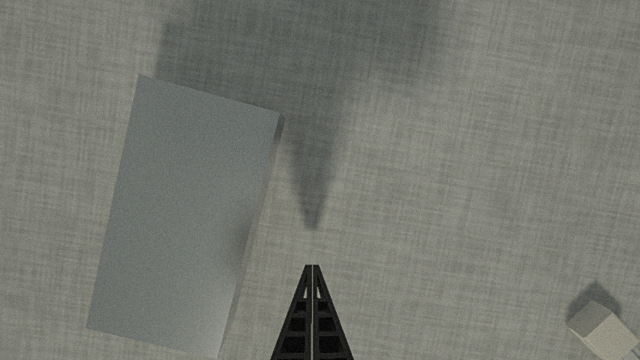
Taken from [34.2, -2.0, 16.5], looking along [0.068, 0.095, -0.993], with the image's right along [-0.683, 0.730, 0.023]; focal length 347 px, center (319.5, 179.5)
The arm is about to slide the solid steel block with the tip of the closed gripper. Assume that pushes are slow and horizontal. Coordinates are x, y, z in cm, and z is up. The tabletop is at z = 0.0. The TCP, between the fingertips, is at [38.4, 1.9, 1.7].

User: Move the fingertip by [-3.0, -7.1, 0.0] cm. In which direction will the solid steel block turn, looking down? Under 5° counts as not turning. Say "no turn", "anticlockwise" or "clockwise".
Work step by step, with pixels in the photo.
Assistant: The push goes from [312, 269] to [236, 105].
In the photo, it goes mostly up.
The center of mass is at [193, 215].
The push's line passes right of the center of mass.
Pushing up, right of the center of mass, turns it counterclockwise.
Answer: anticlockwise

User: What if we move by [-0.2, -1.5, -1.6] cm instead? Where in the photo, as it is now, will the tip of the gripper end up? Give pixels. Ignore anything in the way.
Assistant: [291, 233]
